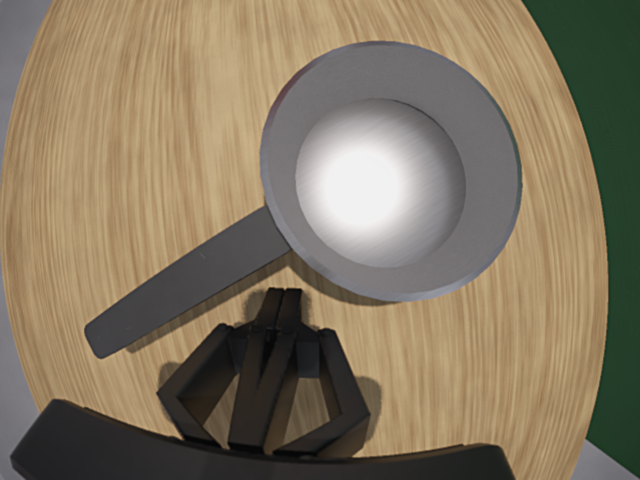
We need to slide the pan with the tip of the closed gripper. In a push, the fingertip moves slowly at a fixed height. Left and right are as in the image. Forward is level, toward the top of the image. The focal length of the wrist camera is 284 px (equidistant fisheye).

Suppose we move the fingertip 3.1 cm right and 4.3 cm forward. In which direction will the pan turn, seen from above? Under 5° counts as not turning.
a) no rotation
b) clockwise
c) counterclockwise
a

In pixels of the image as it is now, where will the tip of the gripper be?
[345, 224]

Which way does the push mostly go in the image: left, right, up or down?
up
